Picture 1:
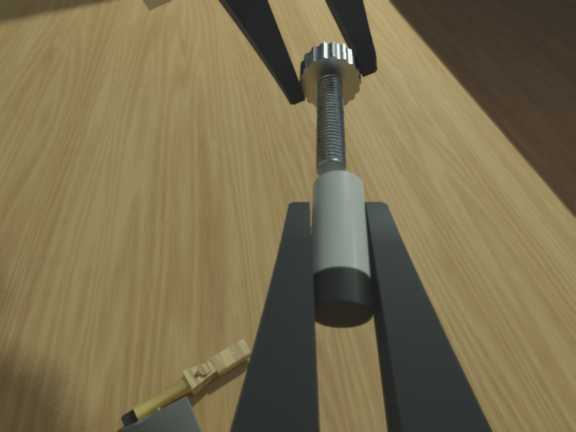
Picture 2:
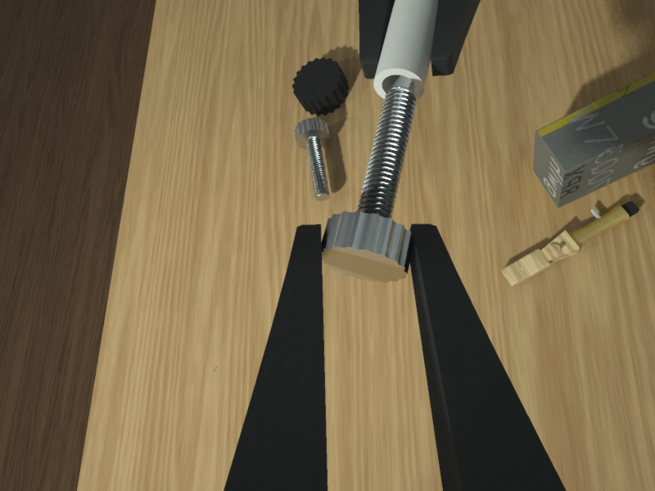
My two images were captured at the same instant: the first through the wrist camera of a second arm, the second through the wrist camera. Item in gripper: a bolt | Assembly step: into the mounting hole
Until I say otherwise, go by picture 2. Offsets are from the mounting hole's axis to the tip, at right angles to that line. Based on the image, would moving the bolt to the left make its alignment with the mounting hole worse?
No
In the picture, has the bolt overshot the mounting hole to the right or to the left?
It has overshot to the right.
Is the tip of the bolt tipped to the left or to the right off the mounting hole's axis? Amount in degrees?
0°
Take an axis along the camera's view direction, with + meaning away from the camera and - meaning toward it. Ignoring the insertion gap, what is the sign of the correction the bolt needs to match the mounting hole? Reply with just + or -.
+
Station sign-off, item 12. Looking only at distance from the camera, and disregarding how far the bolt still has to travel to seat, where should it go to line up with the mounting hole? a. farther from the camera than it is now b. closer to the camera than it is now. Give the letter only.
a
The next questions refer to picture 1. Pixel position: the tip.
x=331, y=170
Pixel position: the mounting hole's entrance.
x=337, y=188
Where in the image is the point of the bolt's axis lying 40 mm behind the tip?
x=329, y=78
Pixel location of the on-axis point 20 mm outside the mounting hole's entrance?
x=336, y=135
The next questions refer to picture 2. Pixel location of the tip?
x=401, y=96
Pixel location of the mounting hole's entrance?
x=398, y=87
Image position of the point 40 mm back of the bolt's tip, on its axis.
x=366, y=245
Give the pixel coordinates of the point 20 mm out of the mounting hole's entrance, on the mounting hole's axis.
x=382, y=153
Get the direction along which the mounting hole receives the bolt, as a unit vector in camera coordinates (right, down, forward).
[0.24, -0.90, 0.35]
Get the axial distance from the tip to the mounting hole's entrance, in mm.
4.5 mm
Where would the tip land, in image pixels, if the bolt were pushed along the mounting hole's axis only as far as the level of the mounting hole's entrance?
x=404, y=82
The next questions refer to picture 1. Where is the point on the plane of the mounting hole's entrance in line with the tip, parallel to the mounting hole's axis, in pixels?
x=331, y=183
